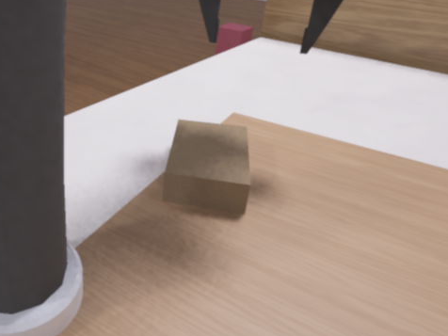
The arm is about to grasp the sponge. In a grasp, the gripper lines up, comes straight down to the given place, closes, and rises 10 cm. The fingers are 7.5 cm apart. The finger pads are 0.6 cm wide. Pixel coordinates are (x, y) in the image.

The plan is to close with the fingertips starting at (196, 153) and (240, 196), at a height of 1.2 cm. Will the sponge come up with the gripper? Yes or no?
No
